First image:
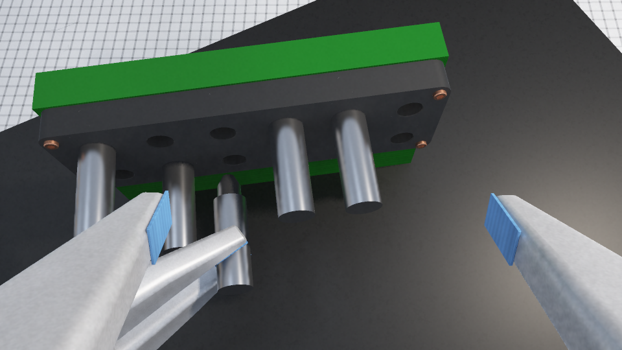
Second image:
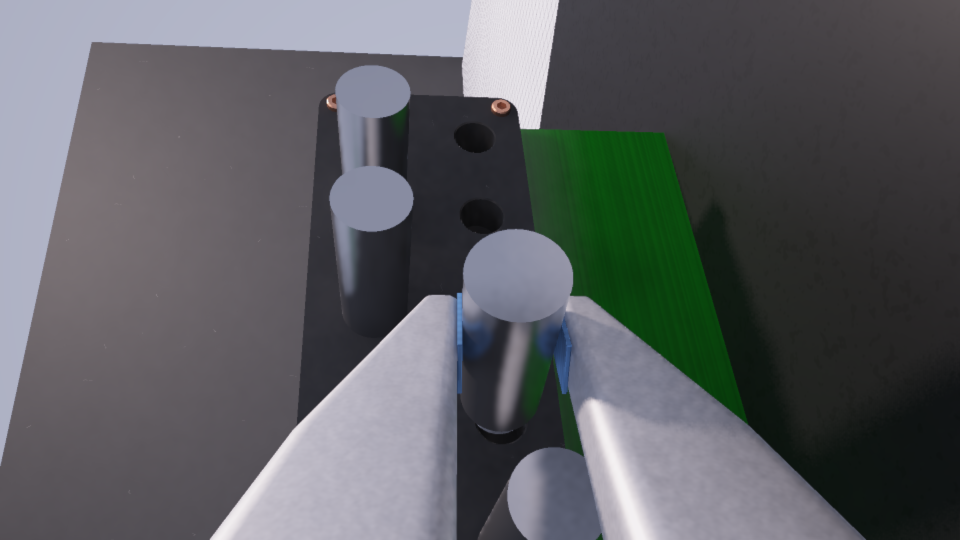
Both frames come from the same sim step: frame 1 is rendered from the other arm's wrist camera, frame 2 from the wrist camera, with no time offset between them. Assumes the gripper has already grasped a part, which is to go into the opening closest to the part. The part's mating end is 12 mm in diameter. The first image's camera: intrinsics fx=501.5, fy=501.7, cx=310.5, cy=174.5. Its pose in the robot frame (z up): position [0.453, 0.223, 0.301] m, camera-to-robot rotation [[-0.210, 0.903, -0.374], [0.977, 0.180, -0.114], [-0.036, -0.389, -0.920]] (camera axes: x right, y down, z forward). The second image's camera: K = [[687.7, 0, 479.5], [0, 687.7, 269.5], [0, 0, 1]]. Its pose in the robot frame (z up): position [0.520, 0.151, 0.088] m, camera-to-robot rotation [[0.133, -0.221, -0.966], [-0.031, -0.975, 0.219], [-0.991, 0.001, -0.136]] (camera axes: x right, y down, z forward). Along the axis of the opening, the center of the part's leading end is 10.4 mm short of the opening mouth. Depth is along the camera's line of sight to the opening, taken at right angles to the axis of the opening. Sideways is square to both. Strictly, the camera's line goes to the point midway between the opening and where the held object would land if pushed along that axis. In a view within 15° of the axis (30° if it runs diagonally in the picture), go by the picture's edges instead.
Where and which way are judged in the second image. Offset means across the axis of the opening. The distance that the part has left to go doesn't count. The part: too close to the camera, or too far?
Too close
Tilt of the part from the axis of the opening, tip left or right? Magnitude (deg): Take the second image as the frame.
right, 4°
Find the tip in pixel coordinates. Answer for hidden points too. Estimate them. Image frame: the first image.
(228, 177)
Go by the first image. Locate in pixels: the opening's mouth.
(234, 160)
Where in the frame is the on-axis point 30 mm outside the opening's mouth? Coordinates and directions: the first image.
(238, 213)
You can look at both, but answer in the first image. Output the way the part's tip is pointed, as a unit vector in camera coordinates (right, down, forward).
[-0.13, -0.88, 0.46]
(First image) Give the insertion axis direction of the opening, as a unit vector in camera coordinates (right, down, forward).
[-0.13, -0.91, 0.39]
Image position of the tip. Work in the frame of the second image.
(496, 416)
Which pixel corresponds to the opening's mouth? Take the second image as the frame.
(501, 418)
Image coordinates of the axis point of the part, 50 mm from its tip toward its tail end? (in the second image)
(513, 304)
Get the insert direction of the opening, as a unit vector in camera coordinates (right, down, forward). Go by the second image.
[-0.11, 0.53, 0.84]
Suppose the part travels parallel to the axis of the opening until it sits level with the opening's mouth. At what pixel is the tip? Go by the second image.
(490, 432)
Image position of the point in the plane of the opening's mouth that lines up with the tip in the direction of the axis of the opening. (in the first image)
(227, 158)
